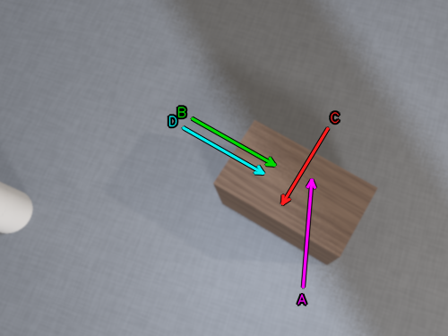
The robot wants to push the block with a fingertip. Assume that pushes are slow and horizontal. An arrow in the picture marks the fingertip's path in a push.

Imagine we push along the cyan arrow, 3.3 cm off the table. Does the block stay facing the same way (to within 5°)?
Yes.
